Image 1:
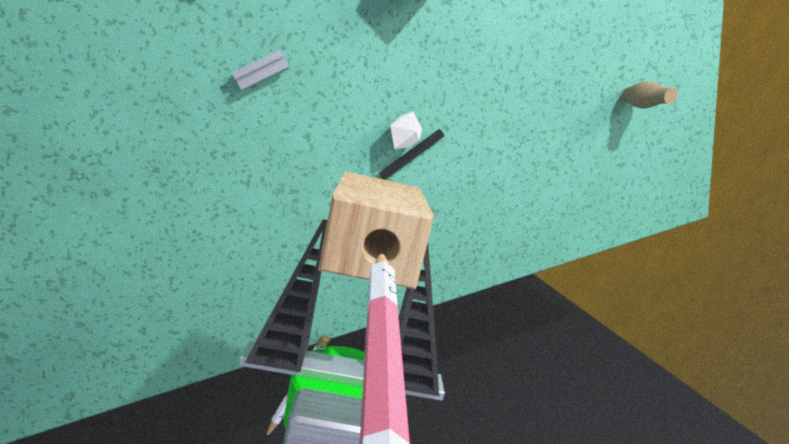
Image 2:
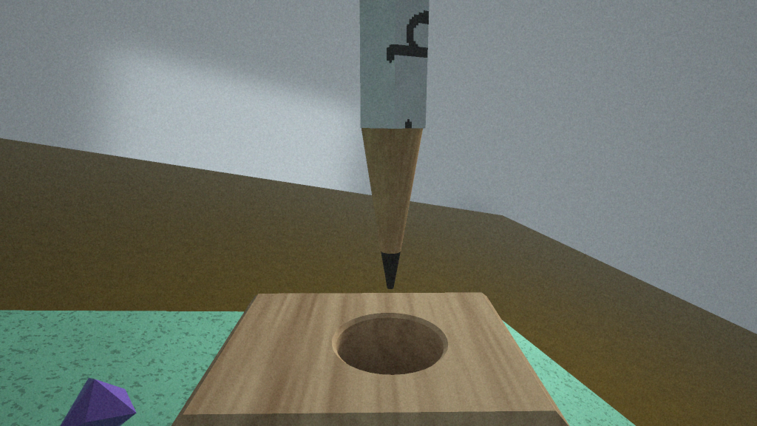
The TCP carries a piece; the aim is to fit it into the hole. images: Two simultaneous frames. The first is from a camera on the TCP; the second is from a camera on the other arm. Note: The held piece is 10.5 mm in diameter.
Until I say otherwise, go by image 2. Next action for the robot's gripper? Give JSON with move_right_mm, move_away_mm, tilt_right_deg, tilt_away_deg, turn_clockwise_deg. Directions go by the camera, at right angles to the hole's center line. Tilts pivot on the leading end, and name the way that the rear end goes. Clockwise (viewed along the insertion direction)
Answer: {"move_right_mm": 0.0, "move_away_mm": 0.0, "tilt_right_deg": 0, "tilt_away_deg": 0, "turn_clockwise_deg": 0}
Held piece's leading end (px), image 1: (381, 253)
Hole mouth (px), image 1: (381, 247)
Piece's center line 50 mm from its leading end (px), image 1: (382, 298)
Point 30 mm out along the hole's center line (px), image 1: (381, 269)
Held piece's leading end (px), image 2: (390, 287)
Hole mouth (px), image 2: (389, 339)
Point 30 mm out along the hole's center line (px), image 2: (391, 157)
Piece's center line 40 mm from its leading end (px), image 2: (393, 18)
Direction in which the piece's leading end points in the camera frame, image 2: [0.00, 0.97, 0.23]
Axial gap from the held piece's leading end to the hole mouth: 0.0092 m
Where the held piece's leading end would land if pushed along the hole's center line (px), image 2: (389, 339)
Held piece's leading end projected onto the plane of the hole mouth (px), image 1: (381, 247)
